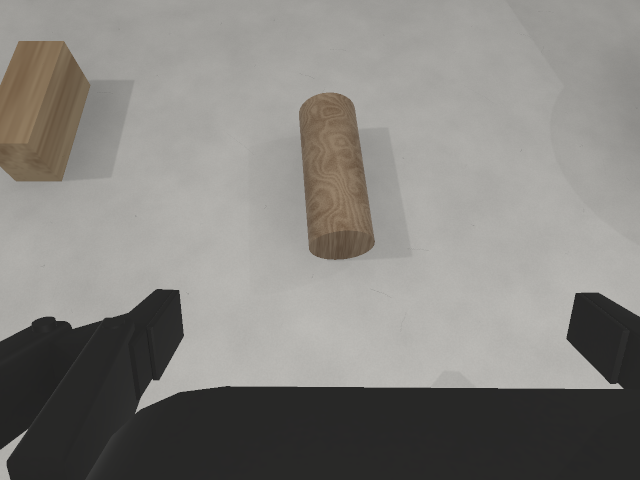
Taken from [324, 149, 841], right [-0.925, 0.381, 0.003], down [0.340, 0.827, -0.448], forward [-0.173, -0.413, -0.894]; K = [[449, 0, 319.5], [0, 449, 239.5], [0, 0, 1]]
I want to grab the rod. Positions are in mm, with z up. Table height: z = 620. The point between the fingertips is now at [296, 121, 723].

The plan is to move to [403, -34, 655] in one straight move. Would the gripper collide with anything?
No.
